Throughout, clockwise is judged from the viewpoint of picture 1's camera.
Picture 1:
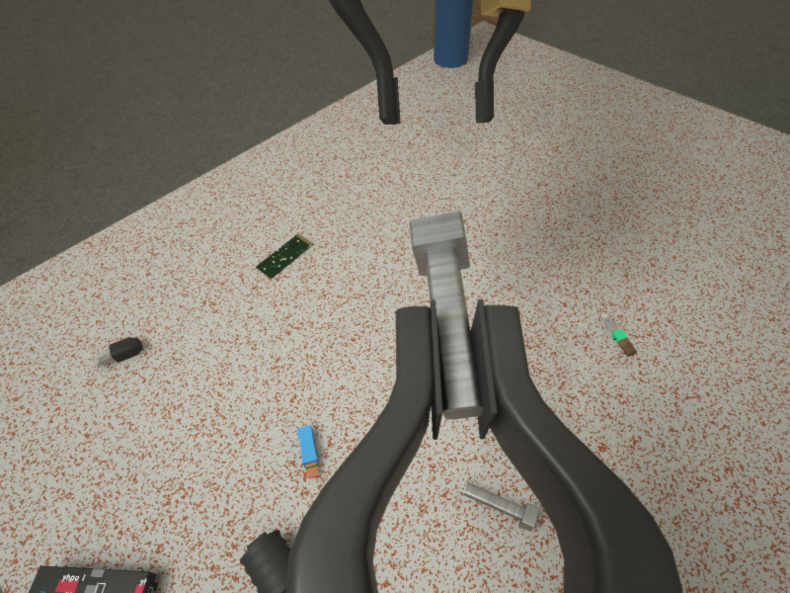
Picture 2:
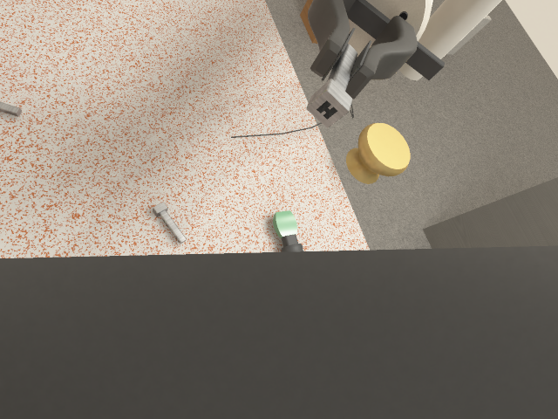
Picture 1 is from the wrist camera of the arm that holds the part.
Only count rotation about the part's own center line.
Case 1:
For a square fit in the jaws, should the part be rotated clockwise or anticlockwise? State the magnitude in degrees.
11° clockwise
